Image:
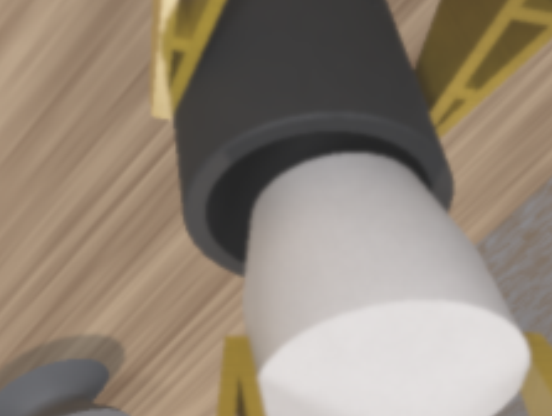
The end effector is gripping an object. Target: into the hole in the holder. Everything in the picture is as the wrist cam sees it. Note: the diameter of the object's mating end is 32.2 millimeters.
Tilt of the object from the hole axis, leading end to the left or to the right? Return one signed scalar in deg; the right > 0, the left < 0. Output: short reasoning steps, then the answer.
Leading end at (337,211)
20 mm back along its center line: (378,345)
If it were straight, that would be at (371,347)
The difference has a component of 7.4 px to the right
At about 7.95 px/mm, that's 7.4 / 7.95 = 0.9 mm
Its back end leans asin(0.9 / 20) = 3° that way, so its leading end points to the left
Answer: -3
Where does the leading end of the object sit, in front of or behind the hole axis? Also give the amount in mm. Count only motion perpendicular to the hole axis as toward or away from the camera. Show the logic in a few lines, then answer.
Leading end at (337,211), hole at (317,207)
Gap along the axis ≈ 0.7 mm
Pushed straight in, it lands at (336,207)
Its miss has a component of 3.3 px away from the viewer
Scale that way ≈ 4.34 px/mm
Offset = 3.3 / 4.34 = 0.8 mm
Answer: Behind, 0.8 mm
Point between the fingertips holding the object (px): (380,348)
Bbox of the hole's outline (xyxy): [205, 131, 432, 275]
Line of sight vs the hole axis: 54°
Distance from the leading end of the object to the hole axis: 2.7 mm
